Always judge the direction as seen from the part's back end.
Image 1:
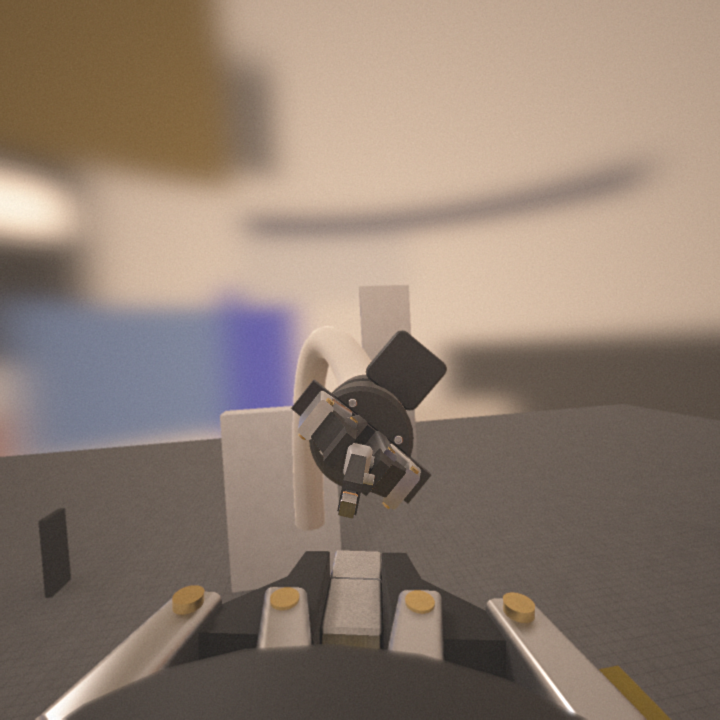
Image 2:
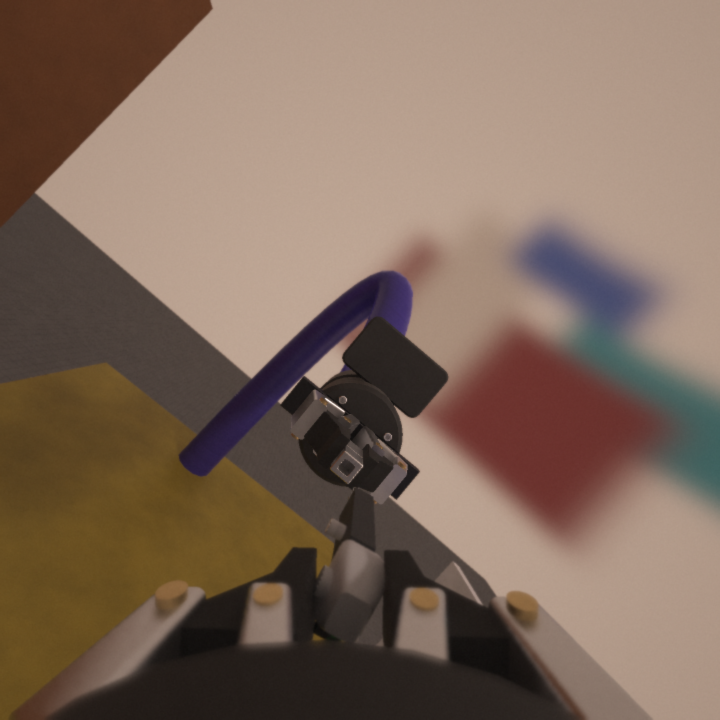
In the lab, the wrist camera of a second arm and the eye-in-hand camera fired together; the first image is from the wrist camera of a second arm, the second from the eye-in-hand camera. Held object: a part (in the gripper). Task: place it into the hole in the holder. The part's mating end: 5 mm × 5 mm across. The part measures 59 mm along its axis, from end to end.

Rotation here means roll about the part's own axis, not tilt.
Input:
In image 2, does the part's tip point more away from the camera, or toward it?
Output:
away
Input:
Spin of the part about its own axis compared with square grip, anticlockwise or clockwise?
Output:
clockwise
